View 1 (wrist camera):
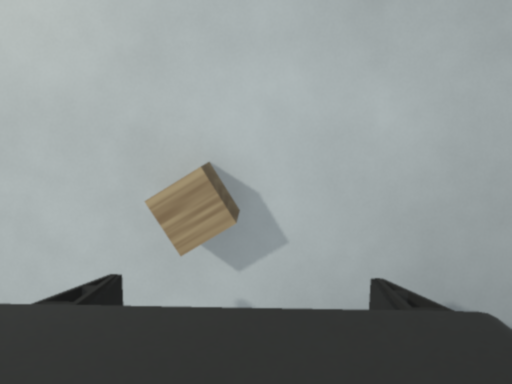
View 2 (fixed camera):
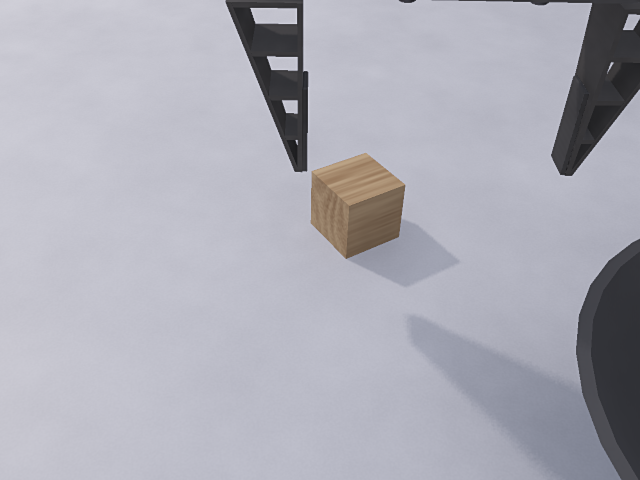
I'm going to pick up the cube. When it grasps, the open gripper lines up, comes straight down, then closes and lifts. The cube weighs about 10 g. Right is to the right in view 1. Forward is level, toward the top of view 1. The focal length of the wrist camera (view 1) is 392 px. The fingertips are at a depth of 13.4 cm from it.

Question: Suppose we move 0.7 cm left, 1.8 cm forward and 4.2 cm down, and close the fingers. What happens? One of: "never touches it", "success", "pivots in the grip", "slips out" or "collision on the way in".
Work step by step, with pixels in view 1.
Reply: Open fingertips: (137, 213) and (328, 216)
Their height above the table: 0.6 cm
Way in: clear.
The fingers overlap it by 2.0 cm from their tips.
Width at the pads: 3.0 cm
Once gripped, the pads press on it about 10° from head-on.
Weight: about 10 g
Center of mass: (195, 206), 0.6 cm horizontally from the middle of where it's gripped
The pads can hold that.
Answer: success

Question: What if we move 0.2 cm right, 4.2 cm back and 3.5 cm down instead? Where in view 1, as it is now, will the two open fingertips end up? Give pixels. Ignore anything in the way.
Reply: (160, 350) and (349, 353)

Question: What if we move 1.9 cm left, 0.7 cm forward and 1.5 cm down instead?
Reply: (85, 257) and (308, 261)

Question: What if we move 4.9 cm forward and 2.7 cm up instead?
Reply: (75, 151) and (407, 155)

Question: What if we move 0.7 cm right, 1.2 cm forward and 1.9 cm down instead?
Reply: (156, 241) and (375, 244)

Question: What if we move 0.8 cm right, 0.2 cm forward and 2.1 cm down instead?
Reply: (162, 265) and (376, 269)
